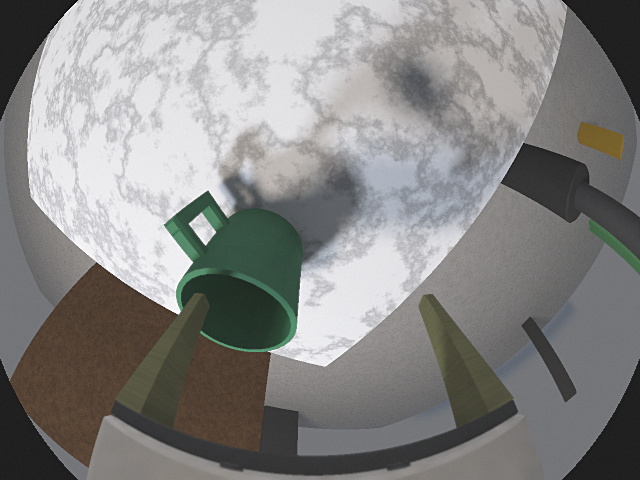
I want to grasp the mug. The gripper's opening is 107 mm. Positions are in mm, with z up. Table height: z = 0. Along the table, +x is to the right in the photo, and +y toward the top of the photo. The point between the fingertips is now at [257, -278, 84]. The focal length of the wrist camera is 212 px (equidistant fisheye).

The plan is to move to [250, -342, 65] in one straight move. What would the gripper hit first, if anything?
The mug

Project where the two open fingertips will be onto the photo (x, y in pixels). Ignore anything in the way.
[236, 339] and [377, 341]

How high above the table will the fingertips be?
65 mm
